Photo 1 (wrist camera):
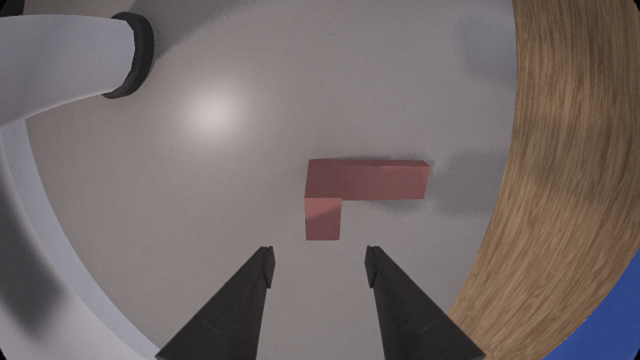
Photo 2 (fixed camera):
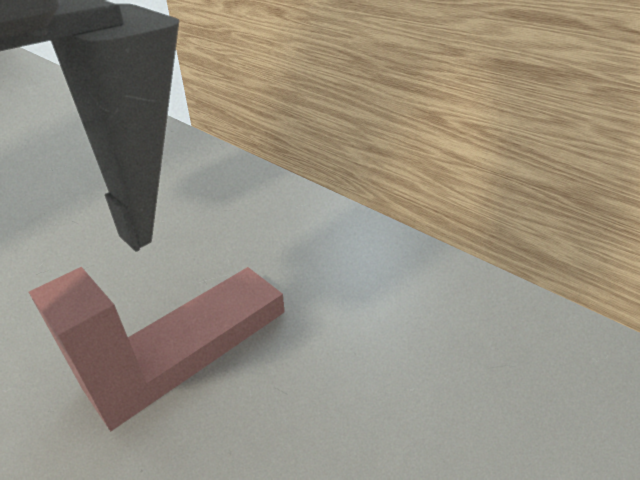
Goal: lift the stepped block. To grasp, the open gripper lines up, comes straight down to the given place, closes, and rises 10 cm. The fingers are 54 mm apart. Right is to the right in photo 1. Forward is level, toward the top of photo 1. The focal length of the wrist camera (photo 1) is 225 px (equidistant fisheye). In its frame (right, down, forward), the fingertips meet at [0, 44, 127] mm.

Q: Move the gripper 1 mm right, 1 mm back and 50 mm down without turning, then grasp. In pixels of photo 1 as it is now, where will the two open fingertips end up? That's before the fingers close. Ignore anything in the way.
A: [286, 210] and [356, 210]

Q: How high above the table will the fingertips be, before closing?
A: 38 mm

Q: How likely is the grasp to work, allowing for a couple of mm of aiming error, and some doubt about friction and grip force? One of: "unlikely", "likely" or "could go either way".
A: likely
